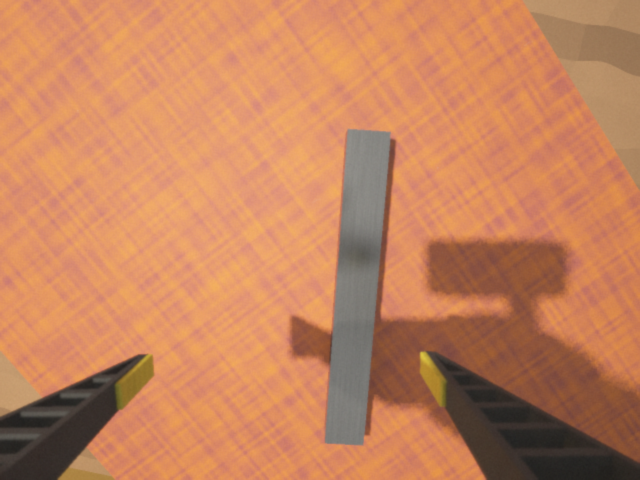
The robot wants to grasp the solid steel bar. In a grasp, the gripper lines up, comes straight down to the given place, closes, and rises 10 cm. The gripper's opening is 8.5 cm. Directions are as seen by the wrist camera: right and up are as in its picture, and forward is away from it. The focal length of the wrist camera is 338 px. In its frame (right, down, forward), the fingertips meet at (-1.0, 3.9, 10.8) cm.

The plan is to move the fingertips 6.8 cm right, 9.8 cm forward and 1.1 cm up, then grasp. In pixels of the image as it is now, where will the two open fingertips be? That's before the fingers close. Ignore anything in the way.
(344, 287) and (483, 286)

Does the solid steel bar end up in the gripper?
No.
